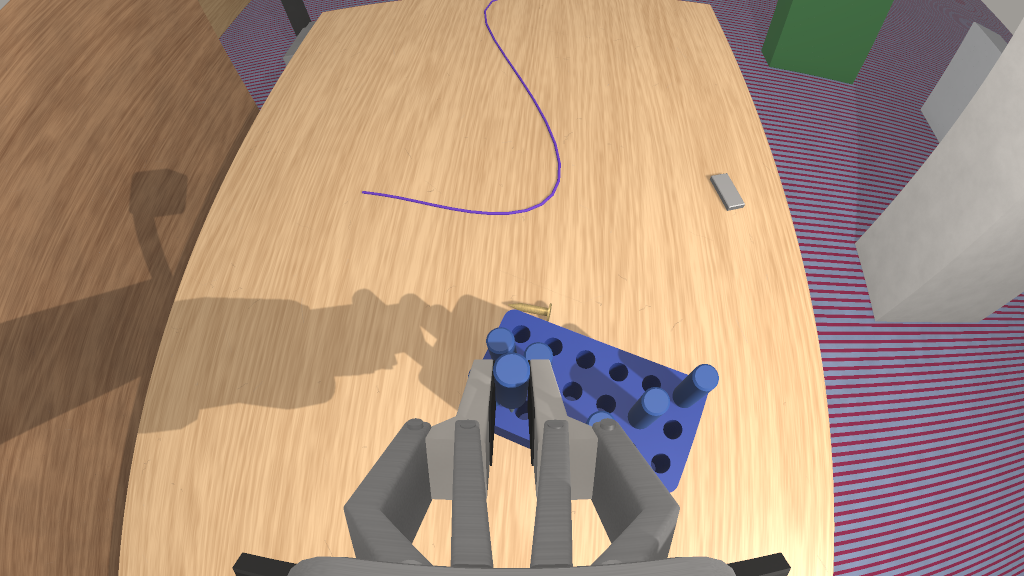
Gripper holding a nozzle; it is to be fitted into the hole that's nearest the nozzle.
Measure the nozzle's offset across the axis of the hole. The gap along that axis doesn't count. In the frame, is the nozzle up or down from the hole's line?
It's down from the line in the frame.
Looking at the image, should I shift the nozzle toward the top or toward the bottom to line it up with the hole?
Shift it toward the top of the image.
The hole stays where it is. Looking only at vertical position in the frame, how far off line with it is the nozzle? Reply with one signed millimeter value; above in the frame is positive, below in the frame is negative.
-2 mm
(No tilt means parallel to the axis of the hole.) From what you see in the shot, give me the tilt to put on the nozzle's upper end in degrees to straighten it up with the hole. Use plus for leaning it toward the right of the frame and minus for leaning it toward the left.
-4°
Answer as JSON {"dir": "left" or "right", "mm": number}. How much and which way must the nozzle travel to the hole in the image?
{"dir": "right", "mm": 6}
